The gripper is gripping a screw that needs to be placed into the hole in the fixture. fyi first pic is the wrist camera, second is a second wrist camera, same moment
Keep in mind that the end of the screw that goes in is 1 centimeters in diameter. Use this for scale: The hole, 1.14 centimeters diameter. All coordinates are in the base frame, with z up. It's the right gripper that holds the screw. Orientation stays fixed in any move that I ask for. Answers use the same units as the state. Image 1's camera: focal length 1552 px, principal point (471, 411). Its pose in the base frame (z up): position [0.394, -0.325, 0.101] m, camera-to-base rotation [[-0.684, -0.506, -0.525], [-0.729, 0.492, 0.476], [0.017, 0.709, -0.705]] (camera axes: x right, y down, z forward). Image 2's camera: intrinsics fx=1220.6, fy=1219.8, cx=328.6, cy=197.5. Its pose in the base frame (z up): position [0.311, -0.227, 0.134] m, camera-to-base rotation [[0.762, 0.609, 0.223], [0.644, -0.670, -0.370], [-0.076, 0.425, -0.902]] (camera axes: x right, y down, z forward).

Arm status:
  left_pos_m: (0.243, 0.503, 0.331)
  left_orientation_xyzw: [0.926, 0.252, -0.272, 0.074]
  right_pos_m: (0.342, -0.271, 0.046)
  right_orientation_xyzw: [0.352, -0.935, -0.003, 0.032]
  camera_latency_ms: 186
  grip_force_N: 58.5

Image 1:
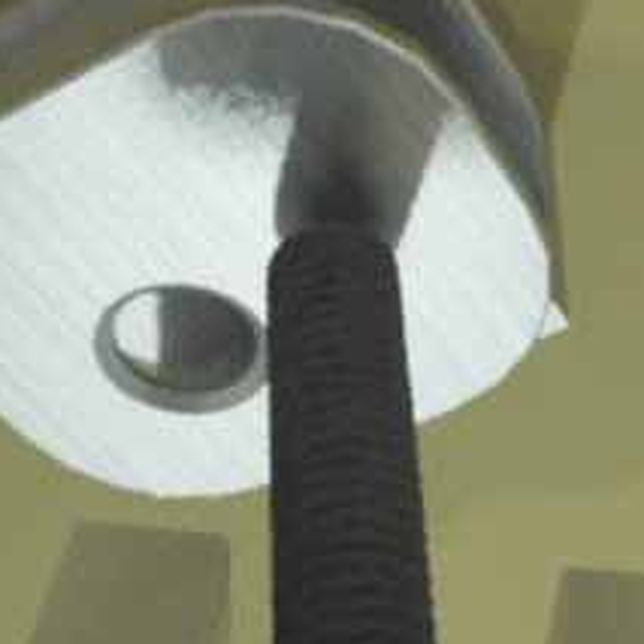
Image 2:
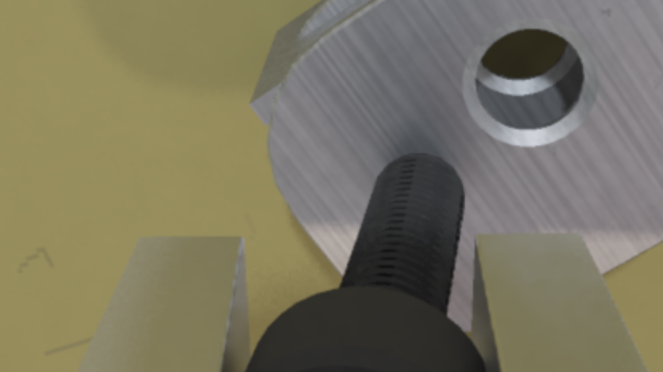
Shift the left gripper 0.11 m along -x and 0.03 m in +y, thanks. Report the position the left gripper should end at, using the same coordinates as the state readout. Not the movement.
(0.133, 0.533, 0.331)
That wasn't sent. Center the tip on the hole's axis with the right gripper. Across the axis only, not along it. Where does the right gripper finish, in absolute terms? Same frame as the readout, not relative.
(0.343, -0.255, 0.046)
